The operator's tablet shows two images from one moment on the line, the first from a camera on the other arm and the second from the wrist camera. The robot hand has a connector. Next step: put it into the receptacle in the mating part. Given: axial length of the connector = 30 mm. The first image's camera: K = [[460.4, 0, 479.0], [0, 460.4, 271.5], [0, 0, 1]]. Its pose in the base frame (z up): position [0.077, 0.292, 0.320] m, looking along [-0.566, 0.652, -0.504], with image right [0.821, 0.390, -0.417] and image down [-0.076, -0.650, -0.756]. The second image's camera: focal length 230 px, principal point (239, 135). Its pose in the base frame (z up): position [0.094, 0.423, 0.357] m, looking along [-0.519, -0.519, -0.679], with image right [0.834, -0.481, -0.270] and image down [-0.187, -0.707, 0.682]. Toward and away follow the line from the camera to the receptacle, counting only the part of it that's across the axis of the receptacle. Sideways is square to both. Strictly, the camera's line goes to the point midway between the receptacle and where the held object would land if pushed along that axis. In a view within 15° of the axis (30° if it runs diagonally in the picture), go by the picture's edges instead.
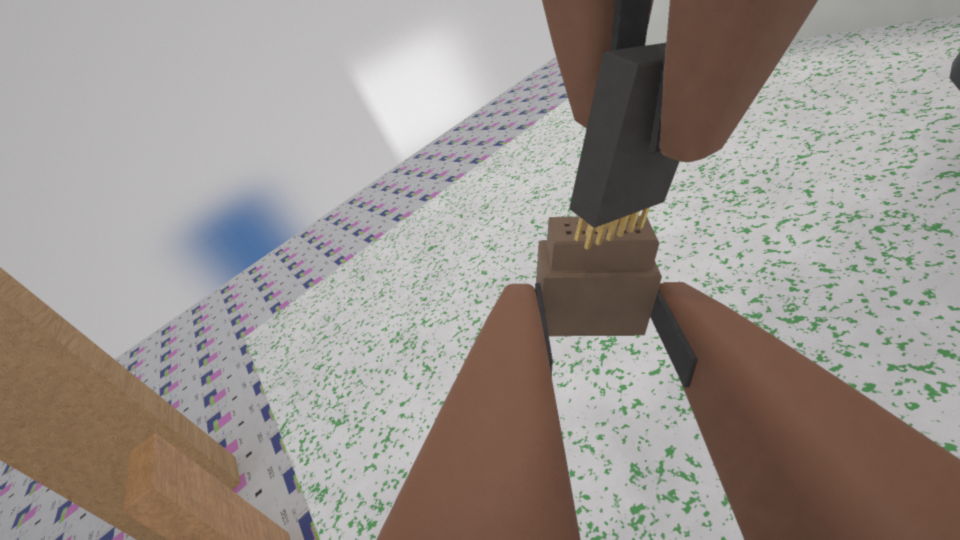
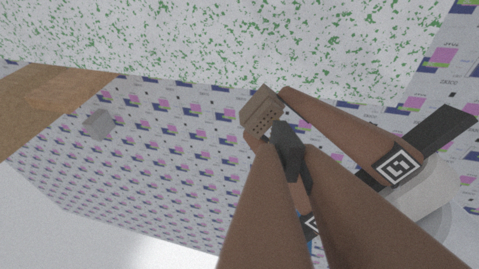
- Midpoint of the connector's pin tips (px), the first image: (609, 233)
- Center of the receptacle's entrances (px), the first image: (602, 227)
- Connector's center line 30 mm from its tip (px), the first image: (663, 51)
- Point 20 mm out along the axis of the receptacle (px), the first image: (619, 124)
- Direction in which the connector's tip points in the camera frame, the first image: [-0.06, 0.75, 0.66]
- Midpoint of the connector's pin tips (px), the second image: (273, 130)
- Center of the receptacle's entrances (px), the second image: (264, 122)
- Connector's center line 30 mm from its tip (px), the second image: (293, 165)
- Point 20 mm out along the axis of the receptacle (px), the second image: (271, 143)
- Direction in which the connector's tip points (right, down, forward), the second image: [-0.12, -0.45, 0.88]
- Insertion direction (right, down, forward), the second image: [-0.05, -0.50, 0.86]
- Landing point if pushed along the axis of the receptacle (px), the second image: (272, 128)
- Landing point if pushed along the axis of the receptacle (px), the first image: (607, 245)
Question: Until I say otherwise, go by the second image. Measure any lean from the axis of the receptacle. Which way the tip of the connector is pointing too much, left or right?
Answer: It points too much to the left.
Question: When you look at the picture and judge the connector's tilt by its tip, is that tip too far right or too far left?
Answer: The tip is too far left.
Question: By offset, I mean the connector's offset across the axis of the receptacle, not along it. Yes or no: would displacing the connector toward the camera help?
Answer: Yes
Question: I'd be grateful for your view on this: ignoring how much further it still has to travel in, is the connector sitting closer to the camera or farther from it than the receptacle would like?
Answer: farther
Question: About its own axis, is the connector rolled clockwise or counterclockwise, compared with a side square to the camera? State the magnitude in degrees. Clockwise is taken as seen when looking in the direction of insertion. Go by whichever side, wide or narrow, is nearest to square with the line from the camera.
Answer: Clockwise, 36°
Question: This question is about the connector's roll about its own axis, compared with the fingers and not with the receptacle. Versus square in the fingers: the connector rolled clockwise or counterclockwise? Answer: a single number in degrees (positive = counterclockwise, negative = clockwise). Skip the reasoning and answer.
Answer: -5
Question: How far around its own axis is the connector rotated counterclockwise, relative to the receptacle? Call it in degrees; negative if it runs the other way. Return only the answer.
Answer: 33
